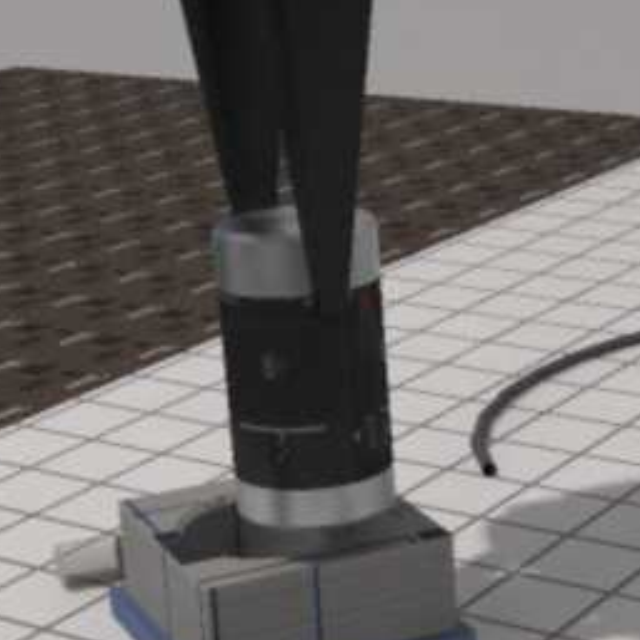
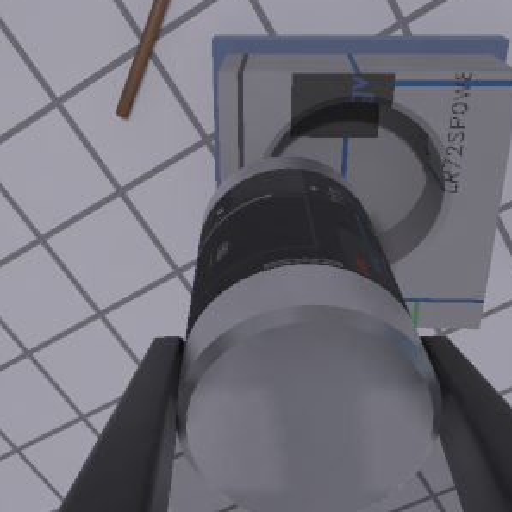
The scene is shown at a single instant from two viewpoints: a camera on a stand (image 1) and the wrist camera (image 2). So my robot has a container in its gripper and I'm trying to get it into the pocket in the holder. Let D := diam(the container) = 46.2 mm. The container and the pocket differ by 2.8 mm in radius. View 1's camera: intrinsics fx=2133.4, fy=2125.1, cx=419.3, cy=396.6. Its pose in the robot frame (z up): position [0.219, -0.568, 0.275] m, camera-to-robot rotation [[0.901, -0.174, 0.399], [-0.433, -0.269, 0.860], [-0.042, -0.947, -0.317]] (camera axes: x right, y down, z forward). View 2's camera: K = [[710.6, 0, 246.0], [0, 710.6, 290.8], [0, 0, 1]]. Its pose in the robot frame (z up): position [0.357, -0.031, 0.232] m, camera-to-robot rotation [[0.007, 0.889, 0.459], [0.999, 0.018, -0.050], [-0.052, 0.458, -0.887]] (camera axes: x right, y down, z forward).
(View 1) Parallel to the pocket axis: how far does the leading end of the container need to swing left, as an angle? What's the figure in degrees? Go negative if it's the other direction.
+1
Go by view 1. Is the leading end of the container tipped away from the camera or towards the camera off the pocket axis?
towards
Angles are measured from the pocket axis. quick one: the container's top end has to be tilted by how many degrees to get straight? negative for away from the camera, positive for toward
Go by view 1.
+3°
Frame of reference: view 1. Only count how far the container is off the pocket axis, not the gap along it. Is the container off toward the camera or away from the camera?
toward the camera
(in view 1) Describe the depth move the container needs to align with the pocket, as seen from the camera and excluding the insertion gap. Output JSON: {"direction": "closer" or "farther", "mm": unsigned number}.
{"direction": "farther", "mm": 14.9}
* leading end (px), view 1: (317, 506)
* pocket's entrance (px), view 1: (268, 522)
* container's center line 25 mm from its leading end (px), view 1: (310, 424)
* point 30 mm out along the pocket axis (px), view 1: (261, 427)
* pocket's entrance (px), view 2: (353, 195)
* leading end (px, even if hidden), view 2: (284, 234)
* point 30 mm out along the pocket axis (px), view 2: (362, 236)
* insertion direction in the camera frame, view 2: [0.05, -0.46, 0.89]
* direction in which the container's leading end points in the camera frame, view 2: [0.00, -0.46, 0.89]
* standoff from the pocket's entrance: 9.7 mm
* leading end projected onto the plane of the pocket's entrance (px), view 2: (284, 221)
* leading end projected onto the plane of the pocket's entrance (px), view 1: (319, 537)
